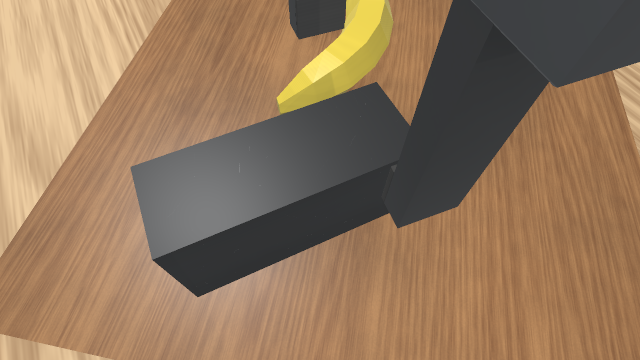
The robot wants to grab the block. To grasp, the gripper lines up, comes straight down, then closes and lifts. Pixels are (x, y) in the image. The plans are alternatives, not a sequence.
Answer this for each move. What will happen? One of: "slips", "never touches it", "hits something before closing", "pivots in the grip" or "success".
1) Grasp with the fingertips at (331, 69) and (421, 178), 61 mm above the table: never touches it
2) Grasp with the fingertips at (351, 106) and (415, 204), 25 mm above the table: success
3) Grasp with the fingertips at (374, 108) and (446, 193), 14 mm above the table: never touches it
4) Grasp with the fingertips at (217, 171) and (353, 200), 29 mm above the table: hits something before closing
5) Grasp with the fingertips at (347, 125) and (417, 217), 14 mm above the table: success
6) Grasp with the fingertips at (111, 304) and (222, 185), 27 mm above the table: hits something before closing
